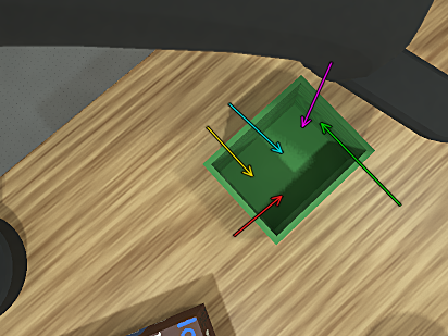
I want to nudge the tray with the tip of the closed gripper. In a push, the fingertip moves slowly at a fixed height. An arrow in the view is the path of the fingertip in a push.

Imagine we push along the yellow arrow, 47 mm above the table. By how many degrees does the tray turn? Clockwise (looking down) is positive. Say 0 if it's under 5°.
-31
